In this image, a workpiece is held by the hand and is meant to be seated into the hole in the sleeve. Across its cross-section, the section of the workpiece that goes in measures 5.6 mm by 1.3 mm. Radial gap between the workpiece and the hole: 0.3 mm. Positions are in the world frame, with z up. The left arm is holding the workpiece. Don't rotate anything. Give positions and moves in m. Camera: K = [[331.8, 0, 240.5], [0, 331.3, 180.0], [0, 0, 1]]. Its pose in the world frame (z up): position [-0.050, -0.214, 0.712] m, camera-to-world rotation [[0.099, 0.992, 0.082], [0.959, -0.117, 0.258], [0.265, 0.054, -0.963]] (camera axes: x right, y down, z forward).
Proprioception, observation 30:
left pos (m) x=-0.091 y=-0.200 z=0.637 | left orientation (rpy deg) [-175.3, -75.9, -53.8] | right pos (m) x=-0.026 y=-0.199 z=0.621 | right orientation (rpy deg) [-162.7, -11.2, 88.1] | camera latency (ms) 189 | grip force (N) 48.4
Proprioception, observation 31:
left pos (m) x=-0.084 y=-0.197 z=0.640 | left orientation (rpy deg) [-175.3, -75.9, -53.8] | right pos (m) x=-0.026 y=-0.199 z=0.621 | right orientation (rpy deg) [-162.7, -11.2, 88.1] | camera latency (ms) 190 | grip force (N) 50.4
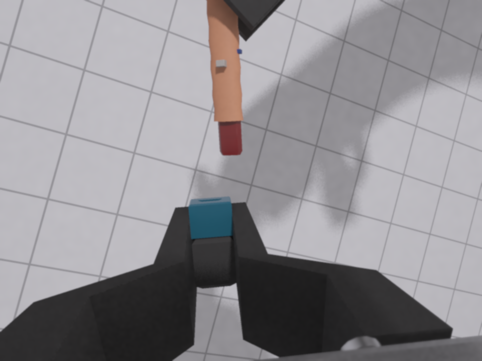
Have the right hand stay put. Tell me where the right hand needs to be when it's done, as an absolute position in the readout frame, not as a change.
x=-0.026 y=-0.199 z=0.621
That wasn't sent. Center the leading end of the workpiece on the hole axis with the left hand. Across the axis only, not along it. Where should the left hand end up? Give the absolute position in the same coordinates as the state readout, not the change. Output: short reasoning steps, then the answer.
Now at x=-0.084 y=-0.197 z=0.640
Move by x=-0.001 y=-0.004 z=-0.008
x: -0.084 - 0.001 = -0.085
y: -0.197 - 0.004 = -0.201
z: 0.640 - 0.008 = 0.632
Final answer: x=-0.085 y=-0.201 z=0.632
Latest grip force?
50.4 N
